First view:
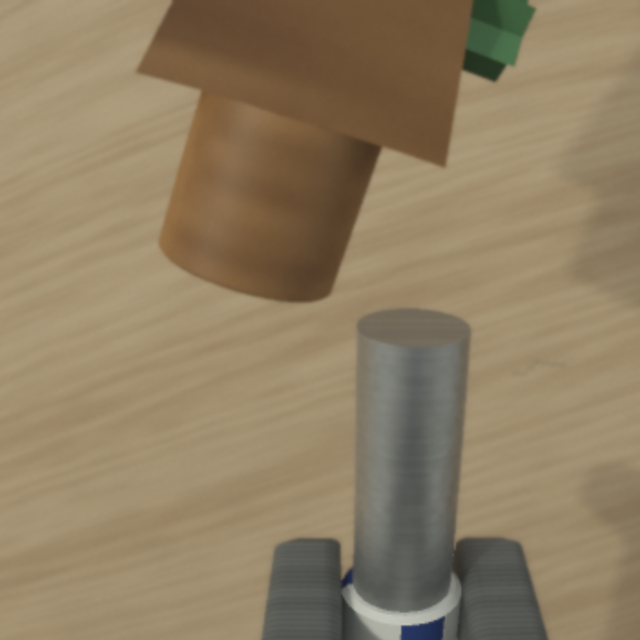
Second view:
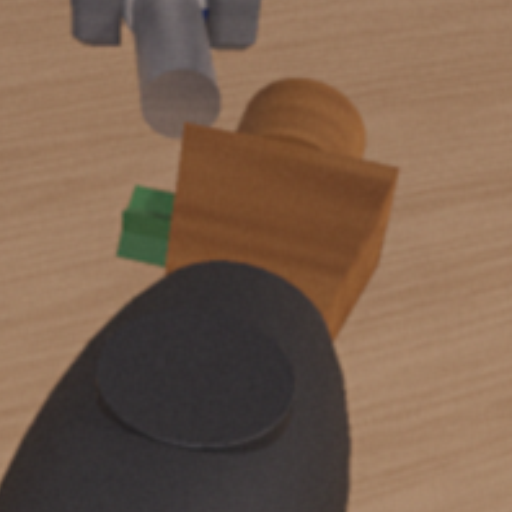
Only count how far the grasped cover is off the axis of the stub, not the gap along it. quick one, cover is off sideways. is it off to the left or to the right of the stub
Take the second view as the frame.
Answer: to the right
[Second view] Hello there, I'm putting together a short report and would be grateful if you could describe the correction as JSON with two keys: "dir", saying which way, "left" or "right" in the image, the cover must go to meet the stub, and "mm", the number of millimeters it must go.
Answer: {"dir": "left", "mm": 12.6}
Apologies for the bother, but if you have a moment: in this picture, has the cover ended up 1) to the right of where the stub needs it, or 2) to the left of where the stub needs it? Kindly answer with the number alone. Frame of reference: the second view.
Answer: 1
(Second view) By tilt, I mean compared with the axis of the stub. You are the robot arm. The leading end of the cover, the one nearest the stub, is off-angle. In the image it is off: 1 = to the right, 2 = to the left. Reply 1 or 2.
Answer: 1
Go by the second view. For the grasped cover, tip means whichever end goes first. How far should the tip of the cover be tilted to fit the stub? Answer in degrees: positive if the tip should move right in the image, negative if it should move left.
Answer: -18°
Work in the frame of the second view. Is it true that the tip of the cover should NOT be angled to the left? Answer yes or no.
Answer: no
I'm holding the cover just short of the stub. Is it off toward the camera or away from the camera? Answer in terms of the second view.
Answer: It's off away from the camera.
